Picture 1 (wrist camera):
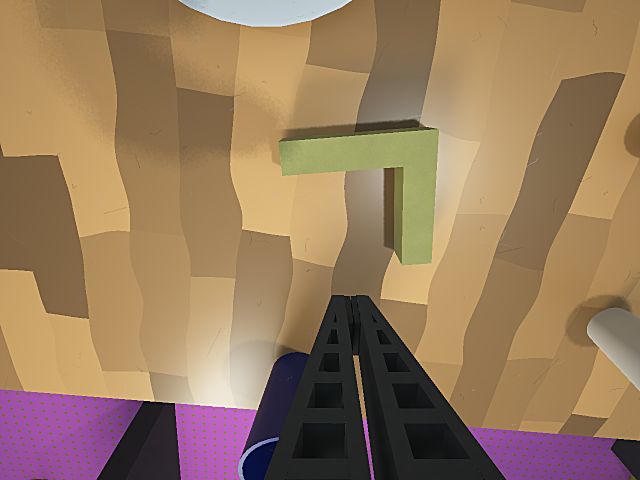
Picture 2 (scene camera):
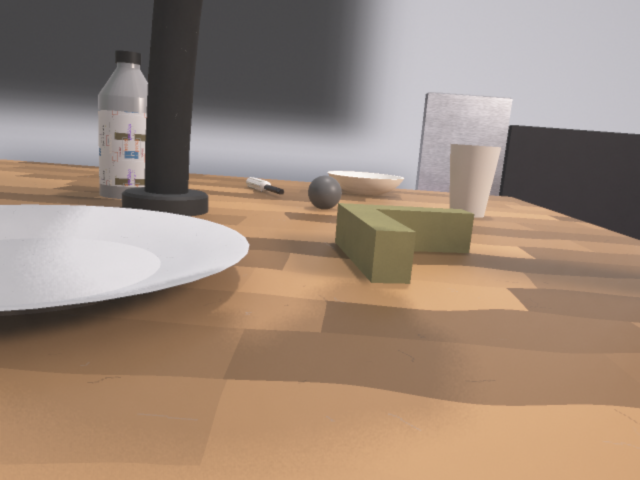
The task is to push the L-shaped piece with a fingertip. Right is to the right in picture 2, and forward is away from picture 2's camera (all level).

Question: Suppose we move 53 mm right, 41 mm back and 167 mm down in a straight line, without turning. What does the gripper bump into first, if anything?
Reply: Nothing
